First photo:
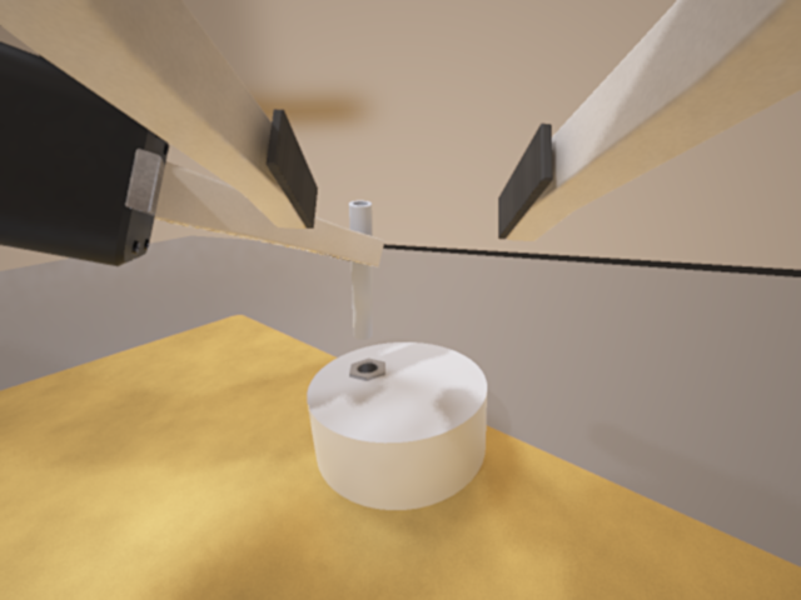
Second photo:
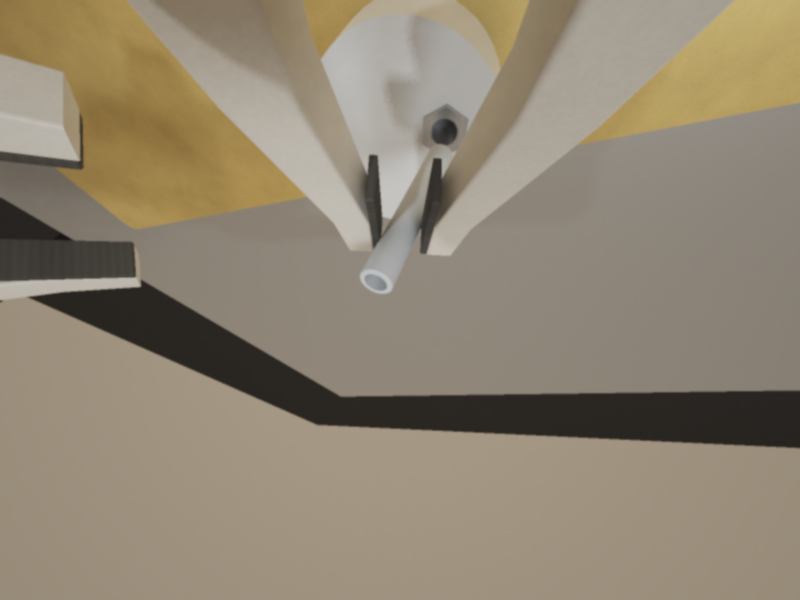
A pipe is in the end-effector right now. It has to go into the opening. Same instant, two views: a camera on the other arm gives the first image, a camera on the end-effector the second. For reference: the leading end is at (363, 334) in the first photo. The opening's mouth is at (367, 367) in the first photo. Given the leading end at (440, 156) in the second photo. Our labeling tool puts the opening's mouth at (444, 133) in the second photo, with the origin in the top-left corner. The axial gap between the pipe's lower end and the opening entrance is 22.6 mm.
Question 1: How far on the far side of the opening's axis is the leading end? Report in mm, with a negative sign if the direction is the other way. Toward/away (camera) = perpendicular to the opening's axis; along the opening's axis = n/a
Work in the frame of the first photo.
-0.4
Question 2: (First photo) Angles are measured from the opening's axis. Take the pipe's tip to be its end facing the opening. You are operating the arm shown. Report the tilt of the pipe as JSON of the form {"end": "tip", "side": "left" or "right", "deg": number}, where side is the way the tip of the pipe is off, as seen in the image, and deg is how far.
{"end": "tip", "side": "left", "deg": 4}
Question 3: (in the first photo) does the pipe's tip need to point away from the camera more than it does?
no
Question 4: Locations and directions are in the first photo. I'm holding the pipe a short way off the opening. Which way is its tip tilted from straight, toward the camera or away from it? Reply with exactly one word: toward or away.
away
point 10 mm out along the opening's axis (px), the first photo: (366, 352)
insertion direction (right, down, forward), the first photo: [0.06, 0.94, 0.34]
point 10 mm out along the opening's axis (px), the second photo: (442, 144)
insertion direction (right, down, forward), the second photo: [0.16, -0.82, 0.55]
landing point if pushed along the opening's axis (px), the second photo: (444, 131)
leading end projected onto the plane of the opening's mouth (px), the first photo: (366, 367)
